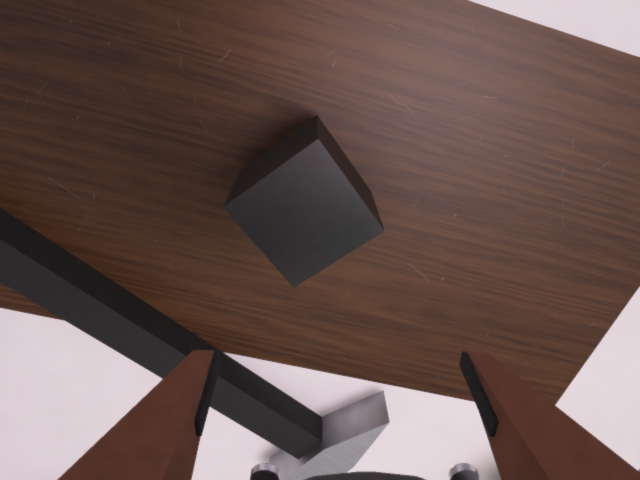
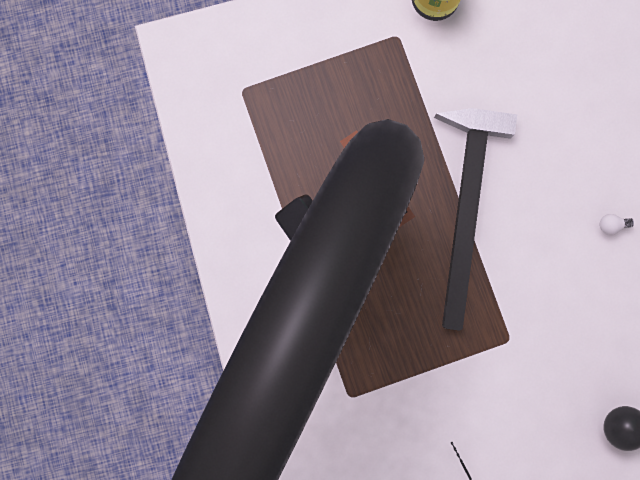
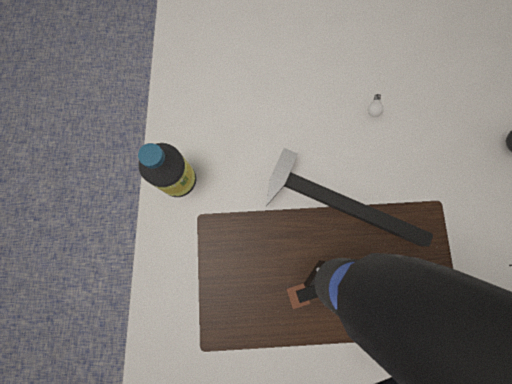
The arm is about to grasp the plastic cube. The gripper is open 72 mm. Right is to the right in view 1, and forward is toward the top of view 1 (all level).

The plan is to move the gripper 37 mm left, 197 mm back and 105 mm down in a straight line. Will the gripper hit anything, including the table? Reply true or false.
true
